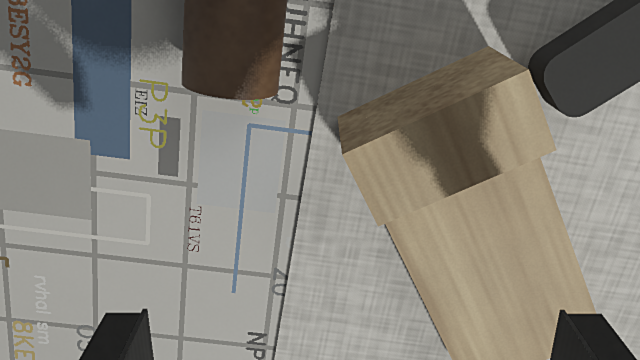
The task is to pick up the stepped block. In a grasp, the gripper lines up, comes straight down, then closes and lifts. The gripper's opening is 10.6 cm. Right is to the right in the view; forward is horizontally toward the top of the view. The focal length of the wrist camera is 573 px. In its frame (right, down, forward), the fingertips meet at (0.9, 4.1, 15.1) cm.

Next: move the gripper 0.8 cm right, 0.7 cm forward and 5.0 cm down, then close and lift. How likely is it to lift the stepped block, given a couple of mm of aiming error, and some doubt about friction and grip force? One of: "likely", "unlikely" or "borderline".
unlikely

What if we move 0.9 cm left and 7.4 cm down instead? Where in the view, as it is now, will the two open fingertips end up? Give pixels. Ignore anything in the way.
(180, 212) and (457, 213)

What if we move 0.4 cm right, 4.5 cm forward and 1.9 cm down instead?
(168, 148) and (569, 150)
